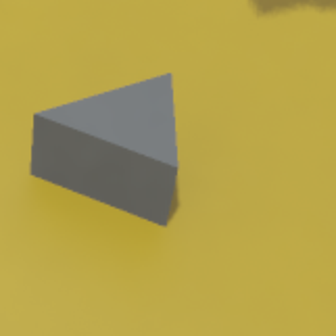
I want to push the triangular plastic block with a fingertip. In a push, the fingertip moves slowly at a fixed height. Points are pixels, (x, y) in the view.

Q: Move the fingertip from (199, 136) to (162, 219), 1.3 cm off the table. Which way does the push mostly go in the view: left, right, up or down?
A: down

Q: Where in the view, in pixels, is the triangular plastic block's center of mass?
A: (123, 148)

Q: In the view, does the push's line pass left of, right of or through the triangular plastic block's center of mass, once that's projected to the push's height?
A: Right of it

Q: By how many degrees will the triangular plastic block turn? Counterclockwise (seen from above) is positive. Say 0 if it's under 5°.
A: -20
